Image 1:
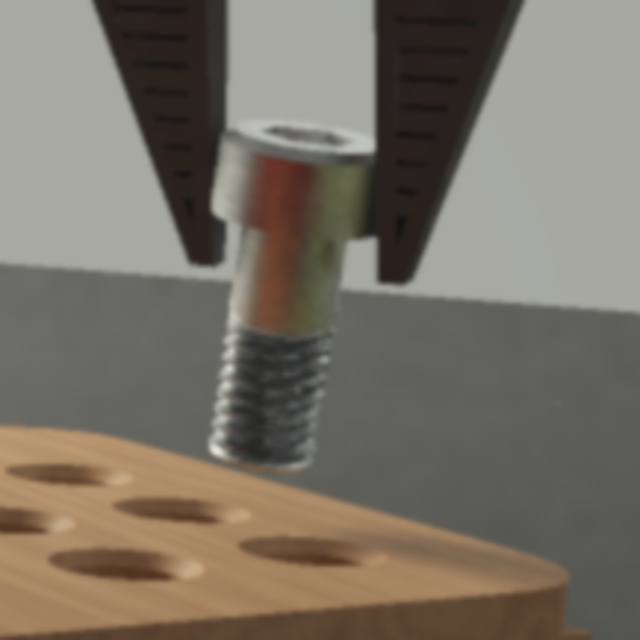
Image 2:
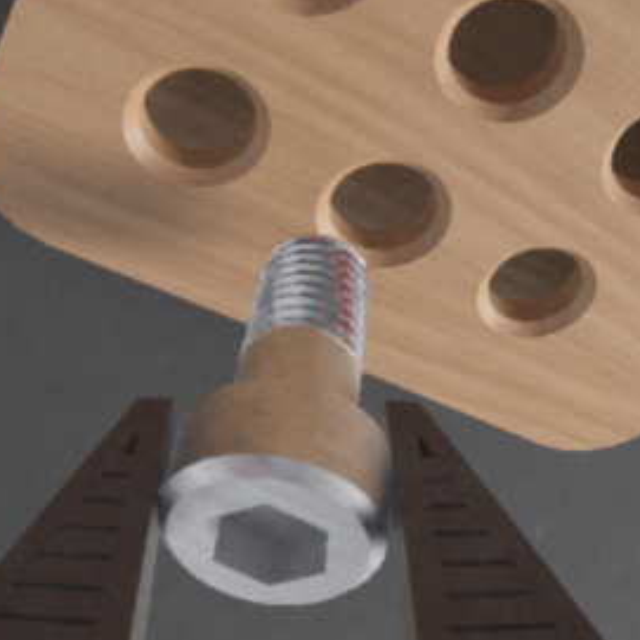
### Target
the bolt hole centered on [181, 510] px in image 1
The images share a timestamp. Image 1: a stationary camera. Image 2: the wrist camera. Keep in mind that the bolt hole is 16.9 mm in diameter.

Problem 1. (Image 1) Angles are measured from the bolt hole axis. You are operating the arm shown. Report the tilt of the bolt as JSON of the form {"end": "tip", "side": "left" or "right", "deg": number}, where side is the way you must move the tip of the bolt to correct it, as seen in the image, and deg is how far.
{"end": "tip", "side": "right", "deg": 4}

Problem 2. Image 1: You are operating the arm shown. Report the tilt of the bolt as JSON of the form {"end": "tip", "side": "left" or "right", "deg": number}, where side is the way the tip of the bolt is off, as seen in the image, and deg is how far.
{"end": "tip", "side": "left", "deg": 4}

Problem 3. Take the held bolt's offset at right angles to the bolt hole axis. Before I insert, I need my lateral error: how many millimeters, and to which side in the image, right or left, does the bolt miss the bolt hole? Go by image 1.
11.3 mm, right

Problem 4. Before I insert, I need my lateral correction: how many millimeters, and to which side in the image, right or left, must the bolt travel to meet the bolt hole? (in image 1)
11.3 mm, left

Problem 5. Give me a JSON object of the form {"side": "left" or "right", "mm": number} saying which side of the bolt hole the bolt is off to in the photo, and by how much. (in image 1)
{"side": "right", "mm": 11.3}

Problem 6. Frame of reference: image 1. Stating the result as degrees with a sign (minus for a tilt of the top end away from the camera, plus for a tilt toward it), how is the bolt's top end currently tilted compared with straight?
+9°
